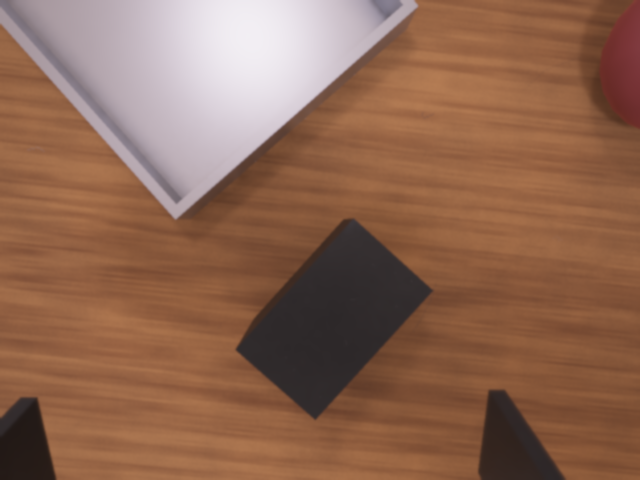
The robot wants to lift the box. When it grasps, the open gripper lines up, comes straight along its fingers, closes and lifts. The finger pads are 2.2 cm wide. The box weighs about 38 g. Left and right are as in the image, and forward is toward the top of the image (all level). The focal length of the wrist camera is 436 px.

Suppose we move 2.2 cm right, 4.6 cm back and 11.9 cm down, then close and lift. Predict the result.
The fingers miss it, and close on air.
